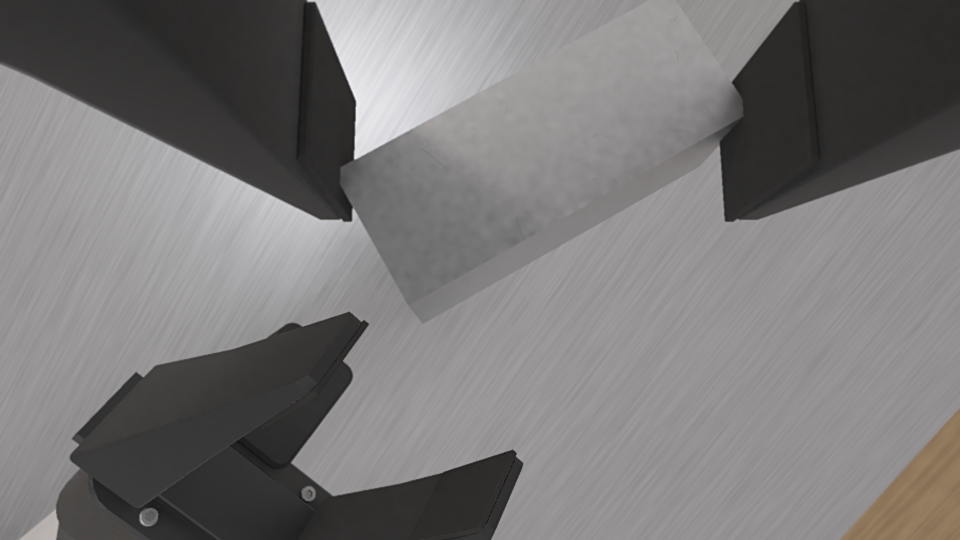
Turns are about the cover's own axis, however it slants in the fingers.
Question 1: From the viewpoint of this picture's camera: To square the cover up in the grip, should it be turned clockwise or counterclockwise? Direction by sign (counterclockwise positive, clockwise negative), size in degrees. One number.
-30
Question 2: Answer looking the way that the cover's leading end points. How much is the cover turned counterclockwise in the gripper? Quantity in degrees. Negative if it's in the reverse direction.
30
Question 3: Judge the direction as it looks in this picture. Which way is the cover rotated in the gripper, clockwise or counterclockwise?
Counterclockwise
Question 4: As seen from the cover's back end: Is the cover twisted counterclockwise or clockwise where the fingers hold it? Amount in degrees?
30 degrees counterclockwise
